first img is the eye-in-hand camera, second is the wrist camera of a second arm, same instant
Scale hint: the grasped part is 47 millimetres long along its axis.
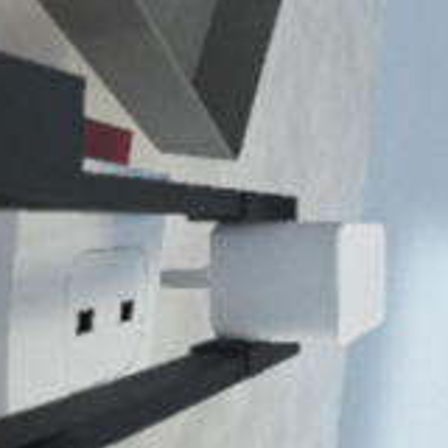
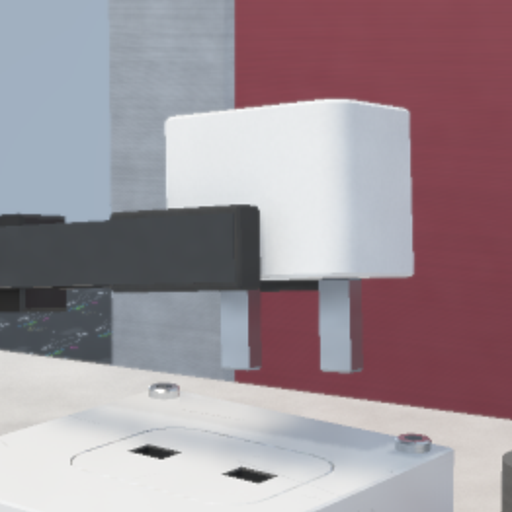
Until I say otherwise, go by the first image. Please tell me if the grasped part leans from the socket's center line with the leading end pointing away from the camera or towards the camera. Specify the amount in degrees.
Away, 9°

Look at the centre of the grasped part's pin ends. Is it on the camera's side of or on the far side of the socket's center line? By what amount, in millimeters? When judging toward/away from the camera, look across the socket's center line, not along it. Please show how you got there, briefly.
The first image: leading end at (188, 275), socket at (107, 316)
The second image: leading end at (290, 370), socket at (201, 463)
Let g be the gap along the axis, d the offset away from the first image's camera, and s the offset downward in the first image
s ≈ -14.2 mm
In the first image it looks 18.3 mm out along the axis: 0.89 g + 0.46 d + 0.02 s = 18.3
In the second image it looks 16.7 mm out along the axis: 0.96 g - 0.22 d - 0.2 s = 16.7
Solving: g = 16.4 mm, d = 8.6 mm
Final answer: Far side, 8.6 mm

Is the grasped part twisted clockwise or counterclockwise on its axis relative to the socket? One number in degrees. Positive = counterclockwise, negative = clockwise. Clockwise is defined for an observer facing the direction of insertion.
+1
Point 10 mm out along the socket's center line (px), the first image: (142, 323)
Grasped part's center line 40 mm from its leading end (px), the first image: (337, 277)
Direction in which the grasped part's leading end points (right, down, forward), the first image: [-0.97, 0.01, 0.25]
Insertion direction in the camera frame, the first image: [-0.98, -0.14, 0.12]
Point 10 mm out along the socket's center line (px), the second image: (201, 409)
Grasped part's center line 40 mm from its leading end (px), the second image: (286, 152)
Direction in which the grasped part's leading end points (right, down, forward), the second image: [0.01, 1.00, -0.07]
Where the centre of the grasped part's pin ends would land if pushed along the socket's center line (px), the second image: (290, 458)
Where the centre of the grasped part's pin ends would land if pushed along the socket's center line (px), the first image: (131, 264)

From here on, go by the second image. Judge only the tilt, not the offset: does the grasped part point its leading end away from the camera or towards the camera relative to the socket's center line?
Towards

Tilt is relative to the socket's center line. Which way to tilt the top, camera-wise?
Toward the camera.

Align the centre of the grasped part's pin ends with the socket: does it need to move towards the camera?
Yes

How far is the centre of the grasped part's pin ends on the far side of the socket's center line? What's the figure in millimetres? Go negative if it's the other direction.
+3.5
